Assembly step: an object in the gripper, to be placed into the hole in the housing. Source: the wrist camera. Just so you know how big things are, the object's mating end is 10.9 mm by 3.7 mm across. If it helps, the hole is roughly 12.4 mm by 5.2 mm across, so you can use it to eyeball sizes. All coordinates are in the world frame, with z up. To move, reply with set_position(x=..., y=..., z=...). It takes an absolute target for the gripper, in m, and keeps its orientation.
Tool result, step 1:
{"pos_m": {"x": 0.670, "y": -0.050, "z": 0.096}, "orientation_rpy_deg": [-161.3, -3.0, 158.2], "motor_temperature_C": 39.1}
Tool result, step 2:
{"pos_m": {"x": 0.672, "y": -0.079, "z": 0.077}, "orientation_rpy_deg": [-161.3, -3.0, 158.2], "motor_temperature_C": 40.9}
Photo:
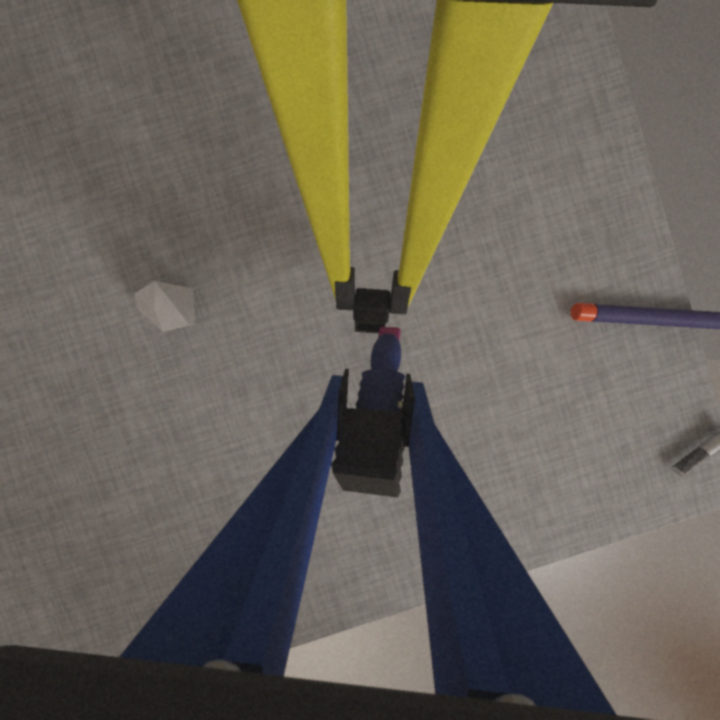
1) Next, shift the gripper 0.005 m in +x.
set_position(x=0.677, y=-0.079, z=0.077)
